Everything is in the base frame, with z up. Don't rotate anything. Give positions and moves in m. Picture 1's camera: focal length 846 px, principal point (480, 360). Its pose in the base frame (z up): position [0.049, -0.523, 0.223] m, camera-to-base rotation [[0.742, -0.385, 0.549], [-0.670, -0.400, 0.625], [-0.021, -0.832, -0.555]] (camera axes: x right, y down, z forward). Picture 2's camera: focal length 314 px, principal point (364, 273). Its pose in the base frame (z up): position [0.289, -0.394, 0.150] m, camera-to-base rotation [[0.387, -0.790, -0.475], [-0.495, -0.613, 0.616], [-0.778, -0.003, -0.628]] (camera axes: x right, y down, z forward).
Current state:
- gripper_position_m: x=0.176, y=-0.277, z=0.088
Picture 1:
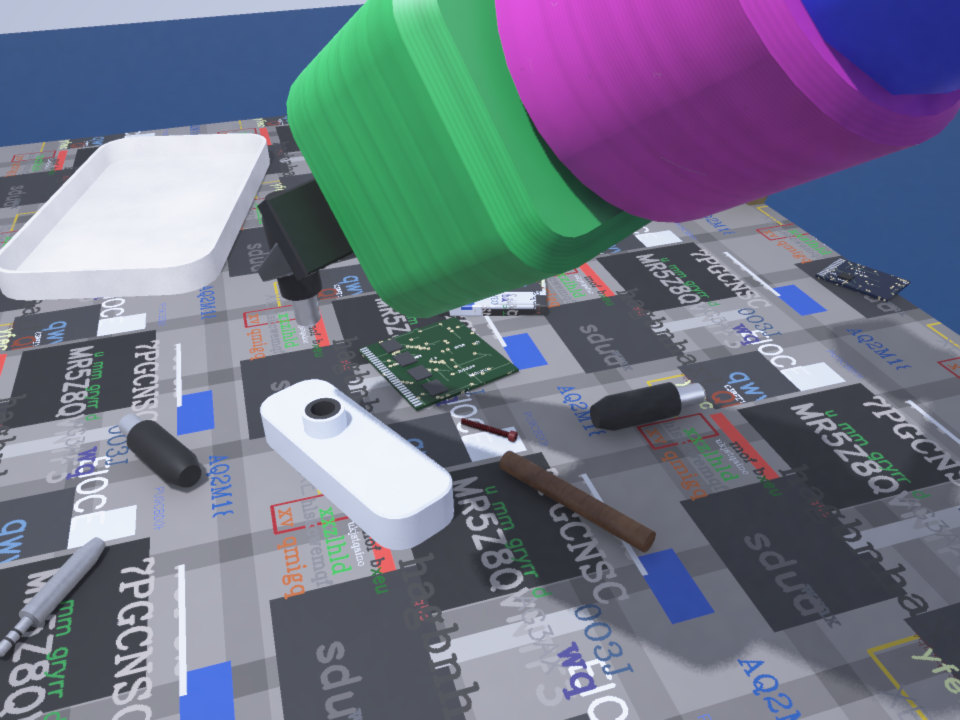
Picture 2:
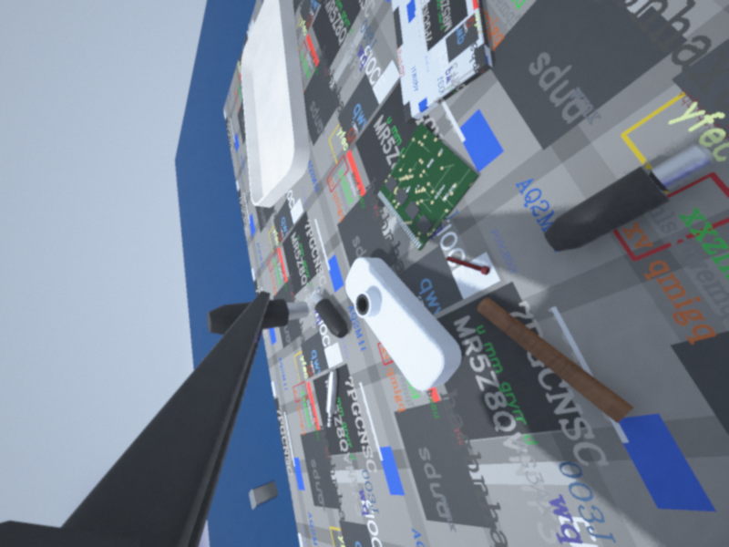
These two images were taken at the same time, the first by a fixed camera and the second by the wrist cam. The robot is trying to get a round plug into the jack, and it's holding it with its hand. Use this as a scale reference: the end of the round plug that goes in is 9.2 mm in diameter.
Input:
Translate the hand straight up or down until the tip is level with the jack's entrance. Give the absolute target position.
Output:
x=0.176, y=-0.277, z=0.048
